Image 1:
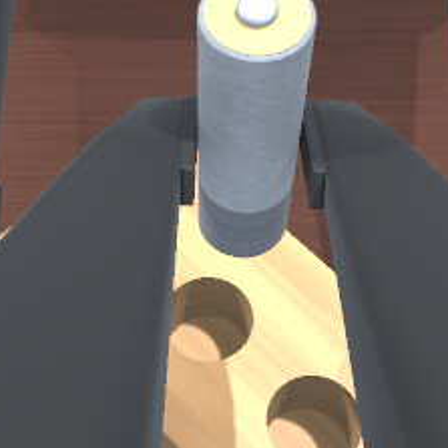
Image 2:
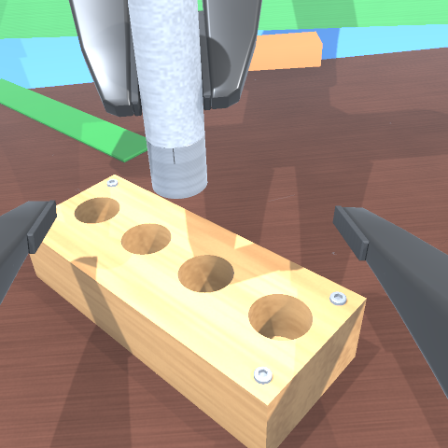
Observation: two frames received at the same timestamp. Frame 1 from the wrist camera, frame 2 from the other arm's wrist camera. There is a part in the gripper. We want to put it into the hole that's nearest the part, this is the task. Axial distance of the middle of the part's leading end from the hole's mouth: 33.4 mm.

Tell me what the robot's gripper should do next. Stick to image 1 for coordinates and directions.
Move the part 5 mm left and 3 mm to the near side. Then push it straight in.
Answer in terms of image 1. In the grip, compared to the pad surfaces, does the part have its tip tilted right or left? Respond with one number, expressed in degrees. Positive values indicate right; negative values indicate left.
0.0
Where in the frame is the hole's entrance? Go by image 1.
(208, 318)
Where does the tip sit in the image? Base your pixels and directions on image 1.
(242, 219)
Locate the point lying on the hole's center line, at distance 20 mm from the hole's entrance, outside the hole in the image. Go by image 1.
(209, 270)
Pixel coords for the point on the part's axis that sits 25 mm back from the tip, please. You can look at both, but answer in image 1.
(248, 131)
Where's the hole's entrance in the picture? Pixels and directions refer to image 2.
(205, 273)
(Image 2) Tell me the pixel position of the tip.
(179, 184)
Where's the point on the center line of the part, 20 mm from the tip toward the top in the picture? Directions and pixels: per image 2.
(173, 112)
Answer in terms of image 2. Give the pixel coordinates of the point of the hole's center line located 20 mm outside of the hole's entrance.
(202, 219)
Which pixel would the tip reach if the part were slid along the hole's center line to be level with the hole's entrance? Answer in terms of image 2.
(188, 279)
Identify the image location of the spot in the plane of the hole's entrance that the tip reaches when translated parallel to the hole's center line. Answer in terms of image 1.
(236, 306)
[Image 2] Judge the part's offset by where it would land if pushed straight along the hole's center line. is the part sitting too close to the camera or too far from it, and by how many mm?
too close to the camera, 2 mm
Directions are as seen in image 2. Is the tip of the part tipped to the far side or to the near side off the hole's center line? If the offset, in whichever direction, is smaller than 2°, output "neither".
neither
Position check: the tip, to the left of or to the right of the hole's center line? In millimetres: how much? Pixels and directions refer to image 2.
Left, 5 mm
